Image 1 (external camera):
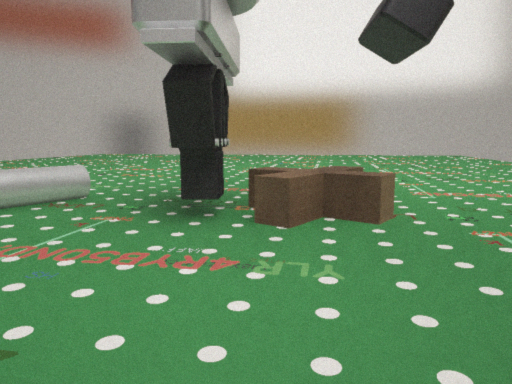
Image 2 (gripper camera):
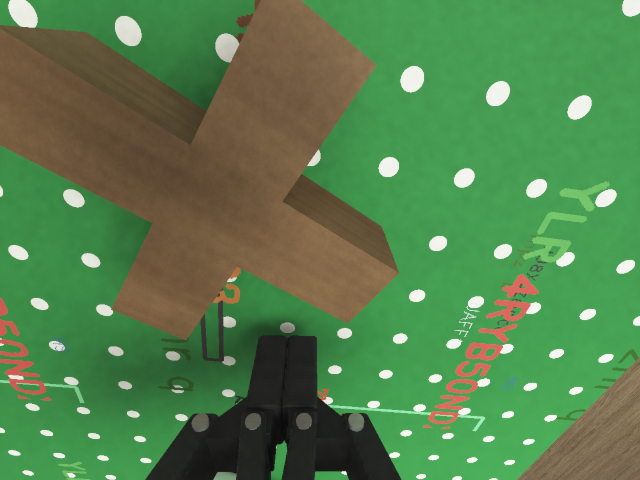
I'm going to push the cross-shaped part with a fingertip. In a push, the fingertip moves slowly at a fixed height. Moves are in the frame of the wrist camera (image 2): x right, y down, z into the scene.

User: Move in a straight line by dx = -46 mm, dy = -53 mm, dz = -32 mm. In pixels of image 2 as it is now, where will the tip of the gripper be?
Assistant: (121, 215)

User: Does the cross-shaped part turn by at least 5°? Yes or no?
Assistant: Yes
